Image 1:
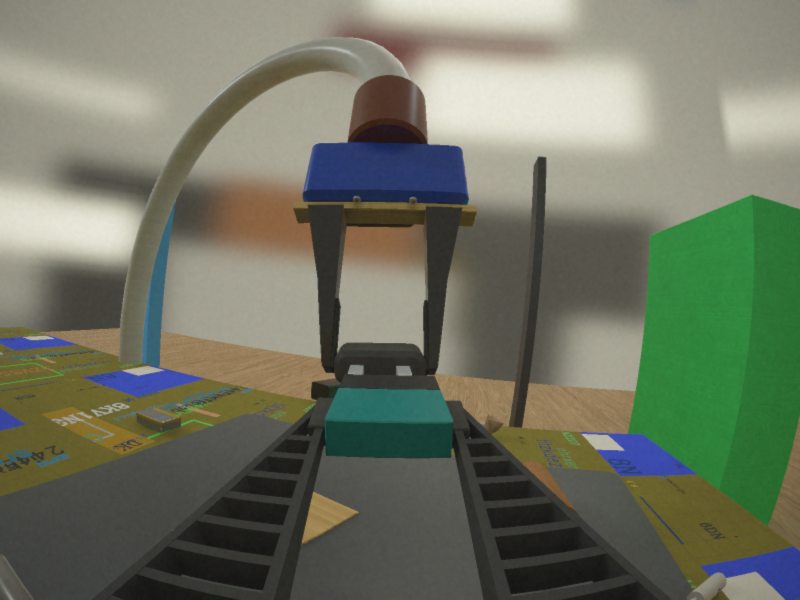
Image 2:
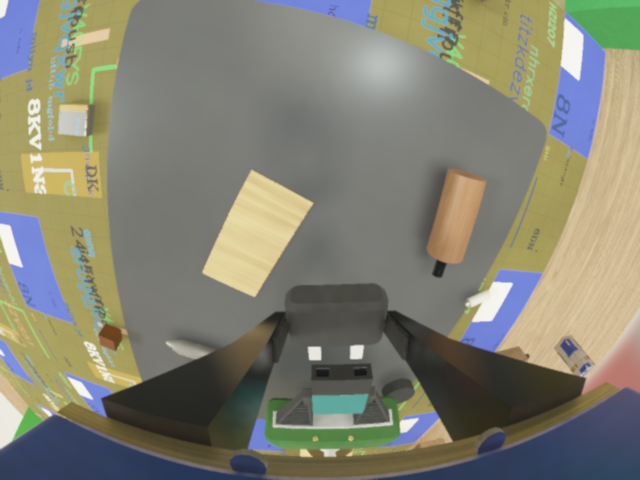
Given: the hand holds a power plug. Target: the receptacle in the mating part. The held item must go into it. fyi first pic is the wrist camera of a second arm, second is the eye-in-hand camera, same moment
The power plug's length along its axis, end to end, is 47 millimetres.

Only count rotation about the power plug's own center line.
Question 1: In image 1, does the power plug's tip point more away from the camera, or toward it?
Toward
